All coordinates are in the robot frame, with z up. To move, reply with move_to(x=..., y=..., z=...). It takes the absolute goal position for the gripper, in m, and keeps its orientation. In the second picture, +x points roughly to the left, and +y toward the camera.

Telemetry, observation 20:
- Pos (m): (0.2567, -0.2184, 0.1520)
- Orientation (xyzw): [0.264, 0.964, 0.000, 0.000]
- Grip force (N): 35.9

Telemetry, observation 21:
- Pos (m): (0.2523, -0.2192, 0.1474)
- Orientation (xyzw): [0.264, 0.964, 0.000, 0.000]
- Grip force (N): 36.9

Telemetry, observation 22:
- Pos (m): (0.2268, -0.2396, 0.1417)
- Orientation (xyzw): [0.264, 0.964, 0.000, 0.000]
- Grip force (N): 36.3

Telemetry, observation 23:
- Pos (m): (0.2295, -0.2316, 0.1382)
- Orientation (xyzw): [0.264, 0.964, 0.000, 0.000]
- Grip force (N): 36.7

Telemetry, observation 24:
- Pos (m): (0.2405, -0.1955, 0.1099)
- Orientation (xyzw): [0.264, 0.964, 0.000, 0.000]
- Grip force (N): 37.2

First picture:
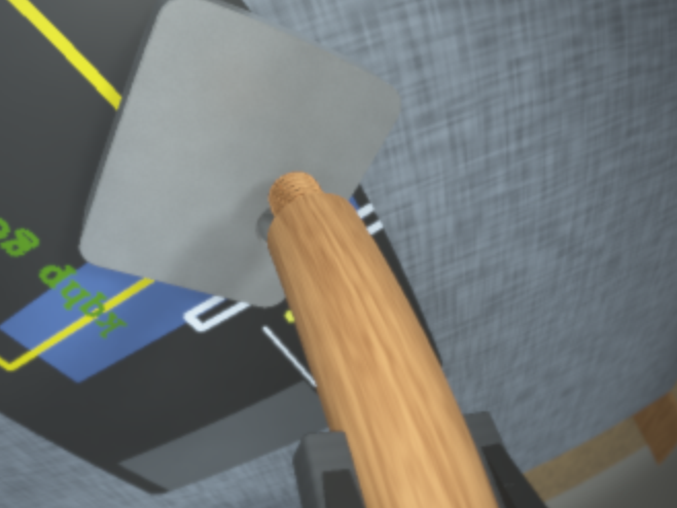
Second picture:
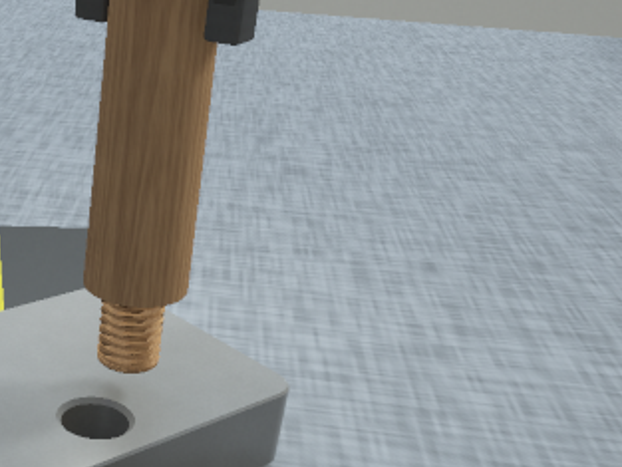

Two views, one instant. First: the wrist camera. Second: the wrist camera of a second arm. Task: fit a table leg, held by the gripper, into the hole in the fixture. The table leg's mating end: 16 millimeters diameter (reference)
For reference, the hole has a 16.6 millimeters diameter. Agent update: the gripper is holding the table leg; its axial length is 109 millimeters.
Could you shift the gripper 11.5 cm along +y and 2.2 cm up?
move_to(x=0.2405, y=-0.0805, z=0.1319)
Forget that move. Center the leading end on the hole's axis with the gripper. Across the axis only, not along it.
move_to(x=0.2475, y=-0.1799, z=0.1099)
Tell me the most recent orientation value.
[0.264, 0.964, 0.000, 0.000]
